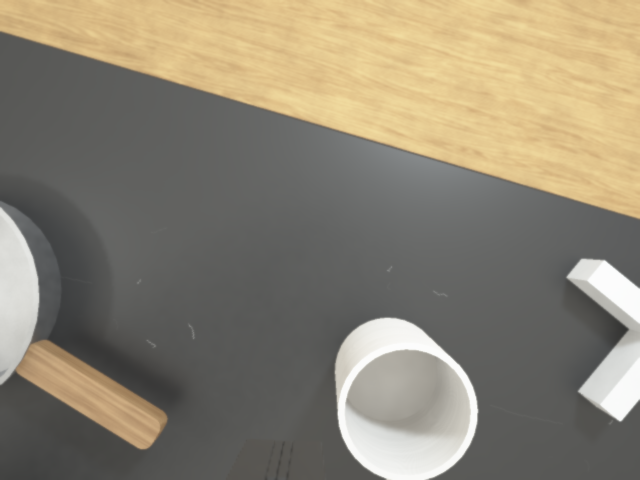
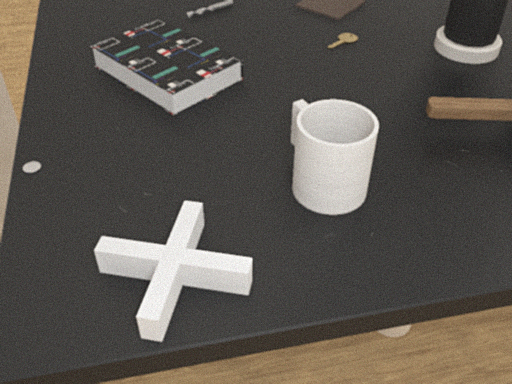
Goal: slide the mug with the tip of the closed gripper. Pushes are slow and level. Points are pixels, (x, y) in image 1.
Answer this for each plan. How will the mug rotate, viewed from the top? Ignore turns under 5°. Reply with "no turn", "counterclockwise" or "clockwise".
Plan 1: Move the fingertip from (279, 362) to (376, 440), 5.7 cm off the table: counterclockwise
